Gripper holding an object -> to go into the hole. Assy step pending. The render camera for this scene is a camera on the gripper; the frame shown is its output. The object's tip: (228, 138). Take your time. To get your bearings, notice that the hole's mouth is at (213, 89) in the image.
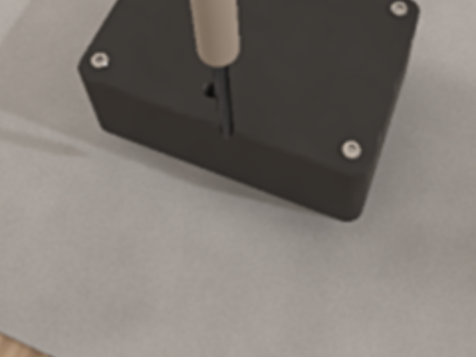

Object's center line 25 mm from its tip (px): (222, 87)
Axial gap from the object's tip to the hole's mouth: 2 mm
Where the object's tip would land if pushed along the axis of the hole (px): (228, 141)
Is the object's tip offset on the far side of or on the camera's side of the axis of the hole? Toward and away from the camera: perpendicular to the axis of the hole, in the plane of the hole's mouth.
Camera's side
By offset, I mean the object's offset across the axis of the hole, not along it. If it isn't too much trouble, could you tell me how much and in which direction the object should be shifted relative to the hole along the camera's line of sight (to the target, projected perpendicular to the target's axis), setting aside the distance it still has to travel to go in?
14 mm away from the camera
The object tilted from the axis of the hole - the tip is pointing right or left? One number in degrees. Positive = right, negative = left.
0
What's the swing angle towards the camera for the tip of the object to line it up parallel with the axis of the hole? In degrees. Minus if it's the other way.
+1
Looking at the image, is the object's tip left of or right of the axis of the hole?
Right
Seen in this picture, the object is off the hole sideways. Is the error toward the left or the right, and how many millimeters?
Toward the right, 2 mm
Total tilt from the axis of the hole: 1 degree
